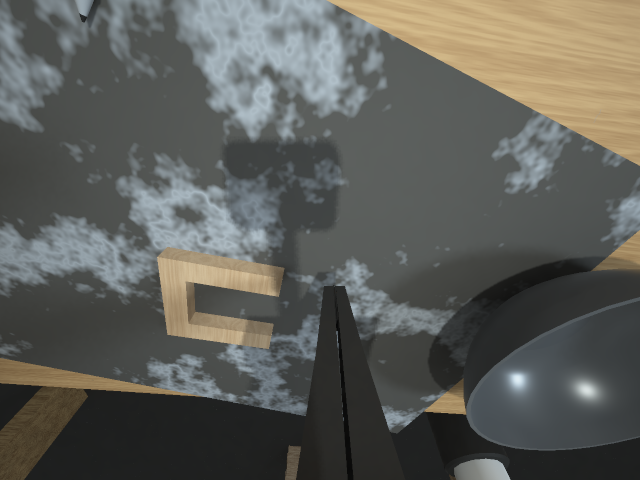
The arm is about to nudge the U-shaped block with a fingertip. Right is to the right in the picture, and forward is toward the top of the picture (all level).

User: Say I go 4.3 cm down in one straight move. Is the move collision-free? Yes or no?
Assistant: No
